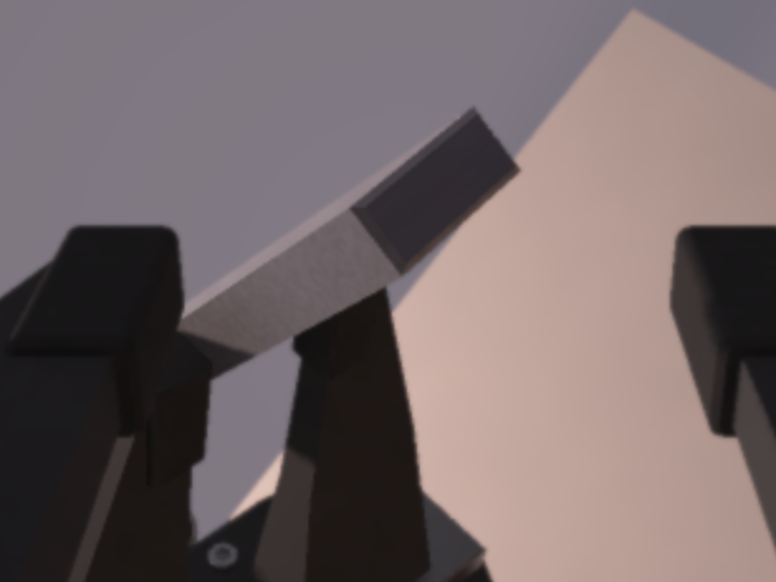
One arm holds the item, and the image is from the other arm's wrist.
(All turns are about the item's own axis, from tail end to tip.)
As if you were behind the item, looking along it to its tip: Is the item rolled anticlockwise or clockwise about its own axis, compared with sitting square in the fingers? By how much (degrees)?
9° clockwise
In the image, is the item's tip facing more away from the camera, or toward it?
toward
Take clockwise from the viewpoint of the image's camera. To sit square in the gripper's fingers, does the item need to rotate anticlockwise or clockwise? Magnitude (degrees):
9° clockwise
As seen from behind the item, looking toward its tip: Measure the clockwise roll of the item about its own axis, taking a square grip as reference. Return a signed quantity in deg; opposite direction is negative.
9
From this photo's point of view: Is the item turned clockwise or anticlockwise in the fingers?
anticlockwise
